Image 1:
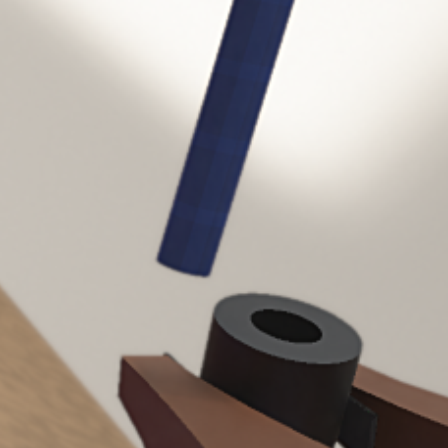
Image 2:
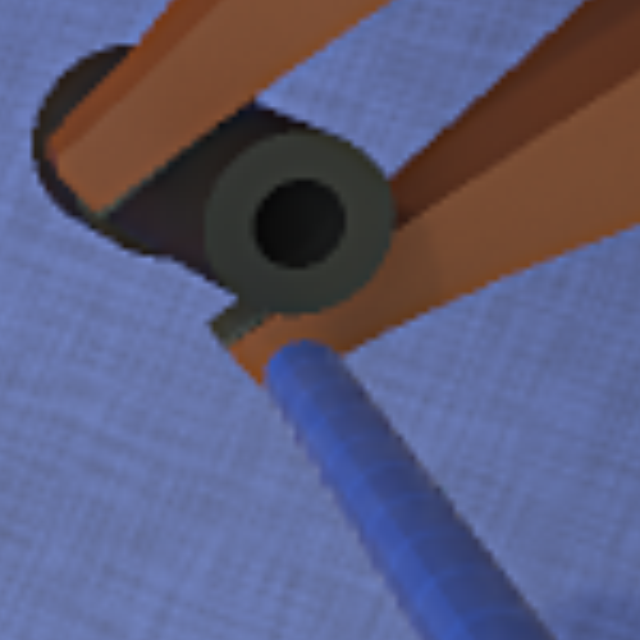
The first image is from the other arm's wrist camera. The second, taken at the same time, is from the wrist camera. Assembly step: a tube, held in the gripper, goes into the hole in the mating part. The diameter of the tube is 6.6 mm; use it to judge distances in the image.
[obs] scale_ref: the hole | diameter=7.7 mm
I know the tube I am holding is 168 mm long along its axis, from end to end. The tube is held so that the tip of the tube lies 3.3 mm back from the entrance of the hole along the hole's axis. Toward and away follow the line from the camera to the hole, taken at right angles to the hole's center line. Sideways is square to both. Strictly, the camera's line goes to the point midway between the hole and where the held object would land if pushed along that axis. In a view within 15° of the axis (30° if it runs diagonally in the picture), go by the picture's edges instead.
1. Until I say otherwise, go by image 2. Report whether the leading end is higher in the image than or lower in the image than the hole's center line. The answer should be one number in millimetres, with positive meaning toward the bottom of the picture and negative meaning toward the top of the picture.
10.9
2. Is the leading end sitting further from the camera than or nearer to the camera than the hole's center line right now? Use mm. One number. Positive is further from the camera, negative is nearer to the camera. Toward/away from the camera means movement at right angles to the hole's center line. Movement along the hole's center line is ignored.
6.4
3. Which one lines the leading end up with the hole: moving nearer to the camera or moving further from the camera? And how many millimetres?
6.4 mm nearer
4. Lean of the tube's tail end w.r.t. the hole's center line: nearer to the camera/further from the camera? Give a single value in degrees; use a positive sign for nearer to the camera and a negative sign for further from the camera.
12
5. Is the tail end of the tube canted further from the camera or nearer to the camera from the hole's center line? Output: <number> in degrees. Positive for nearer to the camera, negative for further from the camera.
12
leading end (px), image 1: (182, 267)
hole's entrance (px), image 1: (285, 325)
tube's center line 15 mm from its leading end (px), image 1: (216, 156)
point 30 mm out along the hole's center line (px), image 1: (343, 92)
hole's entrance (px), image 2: (299, 223)
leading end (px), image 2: (305, 378)
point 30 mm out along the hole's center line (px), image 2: (449, 299)
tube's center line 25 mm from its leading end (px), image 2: (351, 445)
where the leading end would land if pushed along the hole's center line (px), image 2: (290, 369)
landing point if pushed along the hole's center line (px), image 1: (178, 289)
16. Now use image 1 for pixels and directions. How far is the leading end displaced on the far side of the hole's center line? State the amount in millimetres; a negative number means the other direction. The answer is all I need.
2.6
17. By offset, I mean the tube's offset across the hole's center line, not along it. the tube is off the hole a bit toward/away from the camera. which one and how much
away, 2.6 mm
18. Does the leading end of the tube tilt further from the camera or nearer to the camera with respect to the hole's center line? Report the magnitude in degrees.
12 deg nearer
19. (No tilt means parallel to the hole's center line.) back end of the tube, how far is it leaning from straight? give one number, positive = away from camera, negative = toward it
+12°
